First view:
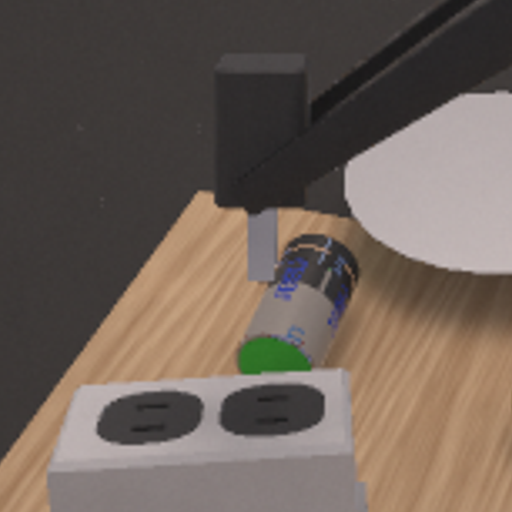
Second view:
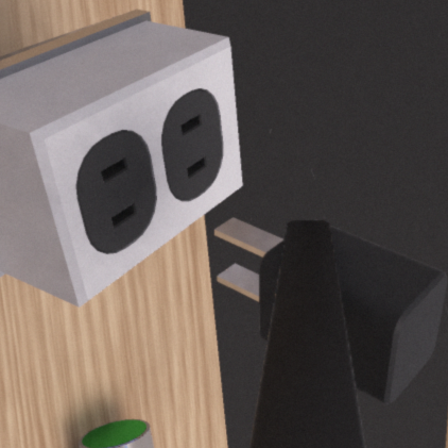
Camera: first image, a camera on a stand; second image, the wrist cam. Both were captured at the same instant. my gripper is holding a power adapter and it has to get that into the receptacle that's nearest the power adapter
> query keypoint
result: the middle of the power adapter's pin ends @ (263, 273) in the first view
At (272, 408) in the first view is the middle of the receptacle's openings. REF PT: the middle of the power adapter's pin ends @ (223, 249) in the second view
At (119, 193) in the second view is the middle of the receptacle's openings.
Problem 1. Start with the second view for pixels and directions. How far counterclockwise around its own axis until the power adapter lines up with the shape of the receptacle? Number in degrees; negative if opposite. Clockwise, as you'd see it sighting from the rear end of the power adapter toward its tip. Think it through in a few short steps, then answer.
Across its tip, its midline runs from (222, 222) to (225, 274)
Matched to the receptacle, that would run from (221, 223) to (225, 273)
So it's rolled about 2° clockwise
Final answer: 2
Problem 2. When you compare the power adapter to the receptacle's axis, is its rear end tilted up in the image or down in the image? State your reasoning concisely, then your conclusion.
Tip at (223, 249)
50 mm back along its center line: (418, 339)
If it were straight, that would be at (427, 322)
The difference has a component of 18.5 px down in the image
At about 5.11 px/mm, that's 18.5 / 5.11 = 3.6 mm
Its rear end leans asin(3.6 / 50) = 4° that way, so its tip points up in the image
Final answer: Down
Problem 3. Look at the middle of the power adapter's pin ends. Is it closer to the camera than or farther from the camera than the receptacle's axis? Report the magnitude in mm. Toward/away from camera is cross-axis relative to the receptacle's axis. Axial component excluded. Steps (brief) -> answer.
The second view: tip at (223, 249), receptacle at (119, 193)
The first view: tip at (263, 273), receptacle at (272, 408)
Let g be the gap along the axis, d the offset away from the second view's camera, and s the offset downward in the second view
s ≈ 4.1 mm
In the second view it looks 25.4 mm out along the axis: 0.75 g + 0.67 d - 0.01 s = 25.4
In the first view it looks 0.4 mm across the axis (right is positive): -0.71 d + 0.71 s = 0.4
Solving: g = 30.8 mm, d = 3.5 mm
Final answer: Farther, 3.5 mm
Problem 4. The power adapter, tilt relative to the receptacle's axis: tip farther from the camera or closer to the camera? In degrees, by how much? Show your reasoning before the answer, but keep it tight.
If it were straight, the power adapter would be seen about 58° from end-on
It's seen about 56° from end-on
Its rear end leans 58 - 56 = 2° closer to the camera, so its tip points farther from the camera
Final answer: Farther, 2 degrees
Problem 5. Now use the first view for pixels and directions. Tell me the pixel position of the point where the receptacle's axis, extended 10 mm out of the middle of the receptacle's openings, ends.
(269, 367)
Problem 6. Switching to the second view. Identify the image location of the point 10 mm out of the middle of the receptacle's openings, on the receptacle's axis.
(150, 204)
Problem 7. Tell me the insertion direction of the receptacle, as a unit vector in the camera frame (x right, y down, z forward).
[-0.86, -0.30, 0.42]
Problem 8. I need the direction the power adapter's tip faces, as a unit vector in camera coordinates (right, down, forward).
[-0.82, -0.36, 0.45]
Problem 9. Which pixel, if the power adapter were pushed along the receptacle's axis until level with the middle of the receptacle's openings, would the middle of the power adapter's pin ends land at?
(123, 212)
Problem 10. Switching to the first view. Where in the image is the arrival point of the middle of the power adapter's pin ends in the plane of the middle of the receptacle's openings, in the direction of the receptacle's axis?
(273, 399)
